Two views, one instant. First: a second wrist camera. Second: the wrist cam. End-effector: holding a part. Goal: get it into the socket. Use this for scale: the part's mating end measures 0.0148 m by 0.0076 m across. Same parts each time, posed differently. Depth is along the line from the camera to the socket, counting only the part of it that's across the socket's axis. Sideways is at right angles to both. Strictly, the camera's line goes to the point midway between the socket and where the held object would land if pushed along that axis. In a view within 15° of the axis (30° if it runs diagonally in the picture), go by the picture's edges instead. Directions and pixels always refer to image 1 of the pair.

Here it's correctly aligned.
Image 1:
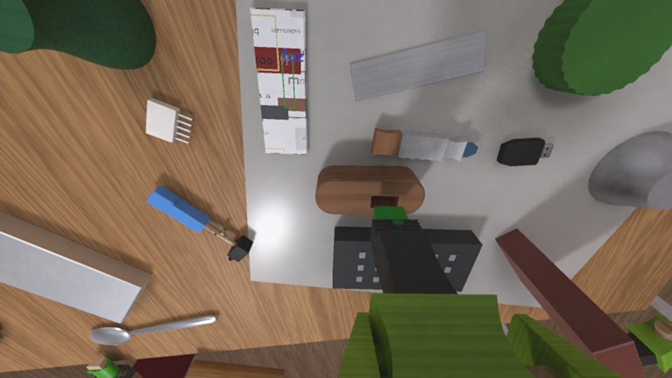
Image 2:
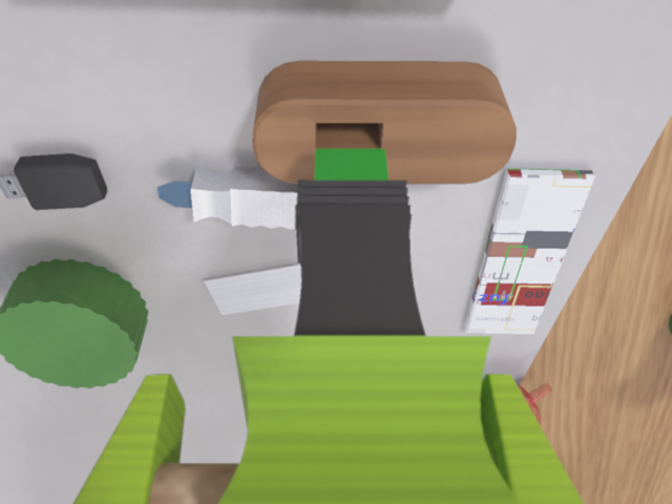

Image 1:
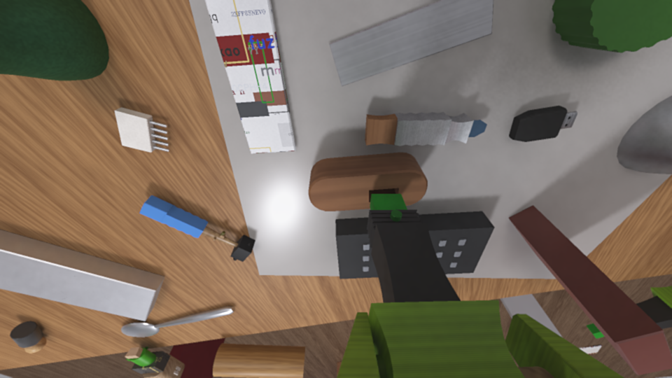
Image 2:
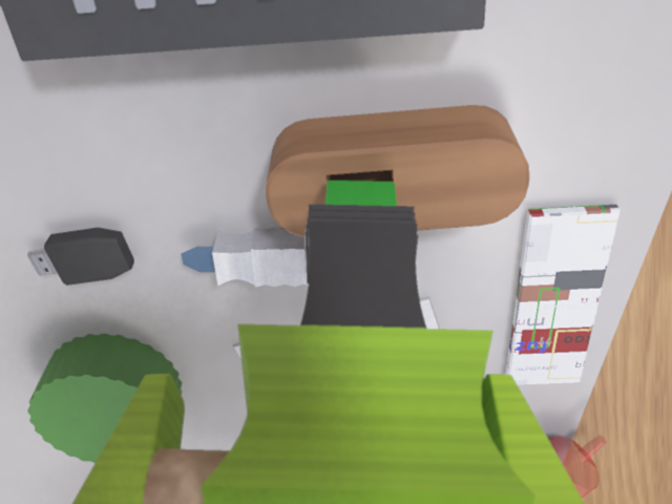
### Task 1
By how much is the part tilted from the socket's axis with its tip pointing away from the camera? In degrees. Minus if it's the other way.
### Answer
-2

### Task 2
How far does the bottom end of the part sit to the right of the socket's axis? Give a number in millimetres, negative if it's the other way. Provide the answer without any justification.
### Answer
0

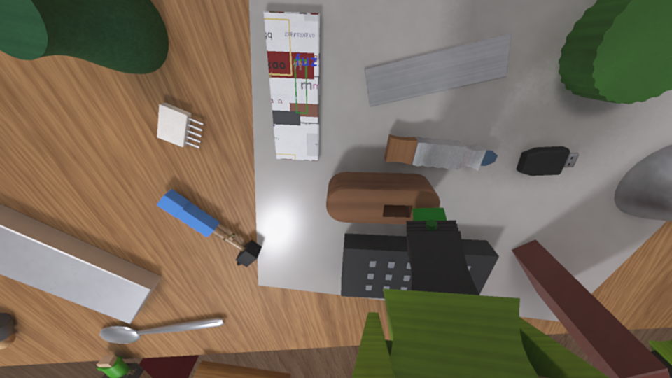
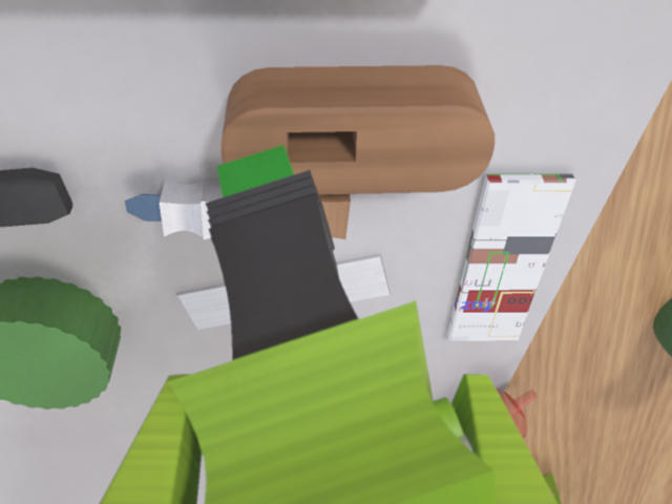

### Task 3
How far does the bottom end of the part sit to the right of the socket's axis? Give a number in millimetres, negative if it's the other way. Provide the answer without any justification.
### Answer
14

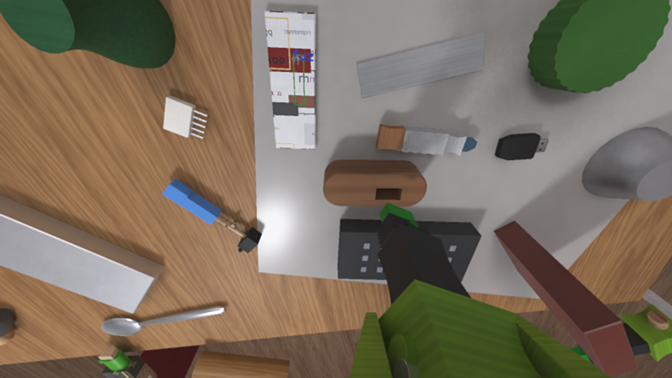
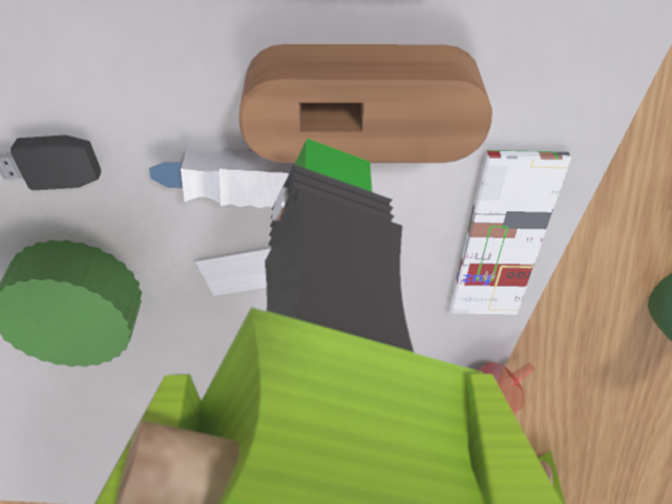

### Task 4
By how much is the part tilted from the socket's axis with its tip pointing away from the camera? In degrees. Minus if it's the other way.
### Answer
0

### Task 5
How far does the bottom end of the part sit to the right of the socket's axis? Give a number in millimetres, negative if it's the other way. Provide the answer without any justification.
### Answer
0

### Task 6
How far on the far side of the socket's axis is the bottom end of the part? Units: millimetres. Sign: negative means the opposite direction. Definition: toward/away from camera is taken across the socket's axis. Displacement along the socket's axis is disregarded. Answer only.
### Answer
0

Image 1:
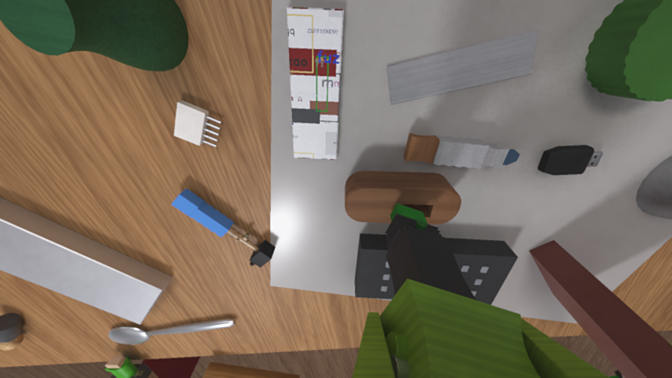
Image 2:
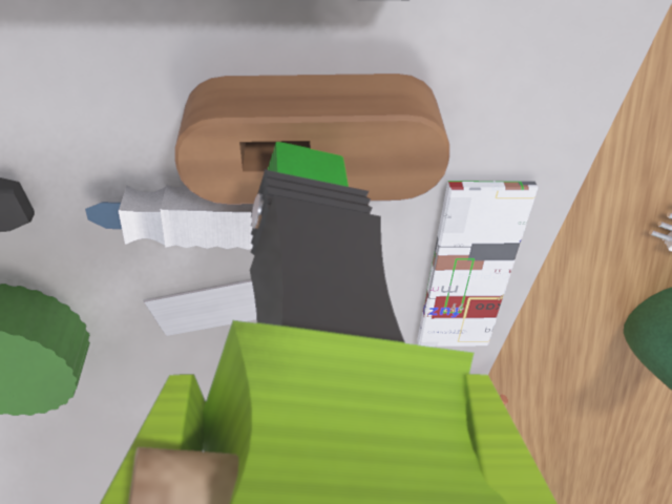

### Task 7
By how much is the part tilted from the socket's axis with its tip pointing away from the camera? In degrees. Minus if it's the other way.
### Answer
2

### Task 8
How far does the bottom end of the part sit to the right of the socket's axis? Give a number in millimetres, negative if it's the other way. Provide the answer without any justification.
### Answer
-6

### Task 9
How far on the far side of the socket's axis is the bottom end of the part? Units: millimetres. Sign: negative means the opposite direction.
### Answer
-3

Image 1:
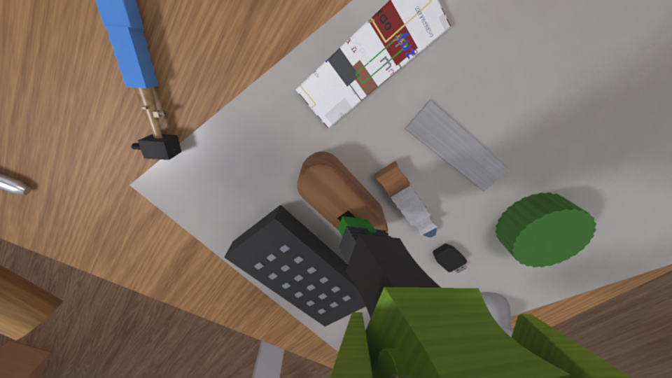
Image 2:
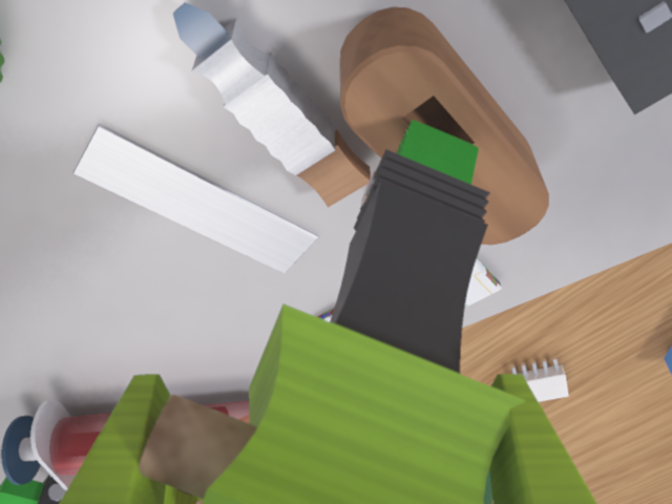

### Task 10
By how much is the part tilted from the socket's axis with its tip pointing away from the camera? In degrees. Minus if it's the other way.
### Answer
4

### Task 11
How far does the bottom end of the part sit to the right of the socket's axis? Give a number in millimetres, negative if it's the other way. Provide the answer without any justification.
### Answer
1

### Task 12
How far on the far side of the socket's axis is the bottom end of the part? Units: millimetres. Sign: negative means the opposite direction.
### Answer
-2
